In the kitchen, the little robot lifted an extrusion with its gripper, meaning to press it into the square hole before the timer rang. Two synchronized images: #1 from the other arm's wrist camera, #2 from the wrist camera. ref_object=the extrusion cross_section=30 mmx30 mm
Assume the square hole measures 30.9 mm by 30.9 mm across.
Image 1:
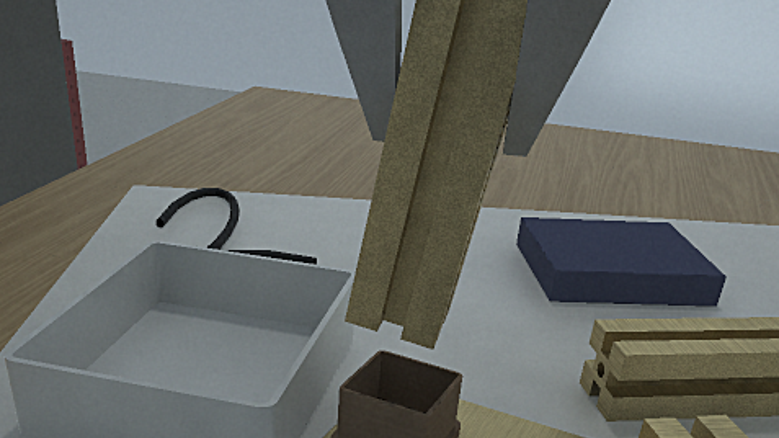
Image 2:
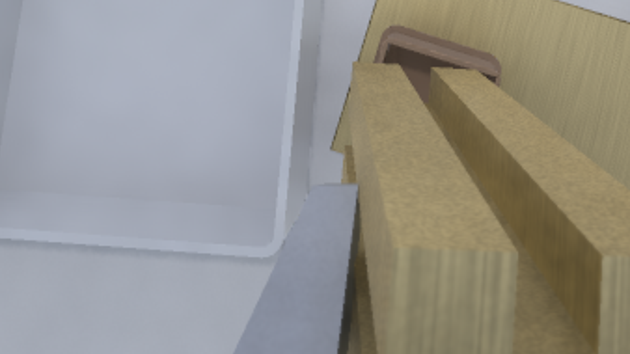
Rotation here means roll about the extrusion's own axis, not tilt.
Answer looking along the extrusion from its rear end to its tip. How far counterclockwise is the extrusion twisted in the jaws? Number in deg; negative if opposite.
-5
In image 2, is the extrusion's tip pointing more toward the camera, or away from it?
away
